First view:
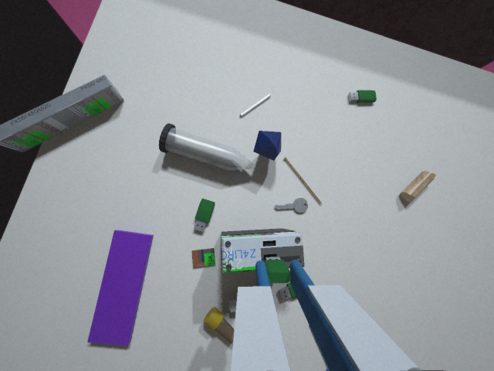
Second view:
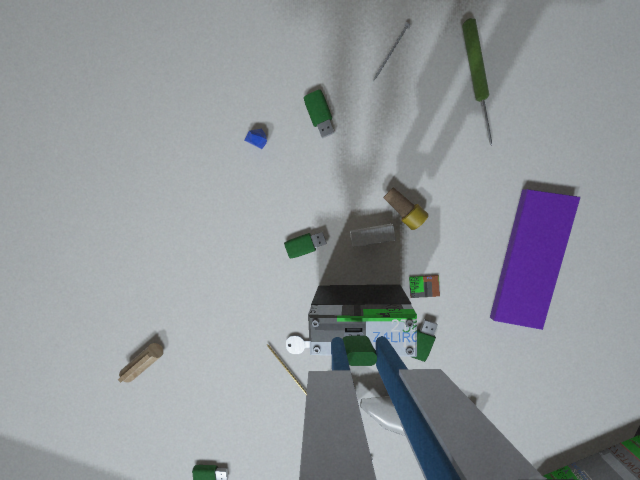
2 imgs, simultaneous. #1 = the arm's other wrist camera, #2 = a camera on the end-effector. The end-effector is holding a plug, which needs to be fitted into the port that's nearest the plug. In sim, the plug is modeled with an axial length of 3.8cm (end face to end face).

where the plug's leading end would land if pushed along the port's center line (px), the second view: [353, 330]
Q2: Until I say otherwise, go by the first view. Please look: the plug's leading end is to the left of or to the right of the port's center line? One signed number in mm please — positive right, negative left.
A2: 0.4
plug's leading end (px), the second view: [353, 335]
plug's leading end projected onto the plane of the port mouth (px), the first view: [270, 257]
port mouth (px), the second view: [353, 331]
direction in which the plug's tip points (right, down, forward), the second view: [0.00, 0.00, 1.00]
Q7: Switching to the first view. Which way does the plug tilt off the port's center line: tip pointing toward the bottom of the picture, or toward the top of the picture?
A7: up
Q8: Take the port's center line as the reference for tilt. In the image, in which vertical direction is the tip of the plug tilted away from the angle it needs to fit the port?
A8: Up
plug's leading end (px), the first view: [272, 259]
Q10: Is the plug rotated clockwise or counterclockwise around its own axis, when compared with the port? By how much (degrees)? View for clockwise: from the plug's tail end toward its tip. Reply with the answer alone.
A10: clockwise, 1°
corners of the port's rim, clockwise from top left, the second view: [345, 327], [362, 327], [362, 334], [345, 334]
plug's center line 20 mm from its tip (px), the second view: [357, 346]
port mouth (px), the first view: [270, 256]
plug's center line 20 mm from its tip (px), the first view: [275, 268]
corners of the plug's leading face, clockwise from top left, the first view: [265, 257], [279, 256], [279, 262], [265, 262]
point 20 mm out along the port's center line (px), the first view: [275, 261]
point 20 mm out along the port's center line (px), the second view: [354, 345]
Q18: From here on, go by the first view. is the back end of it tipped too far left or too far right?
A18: left
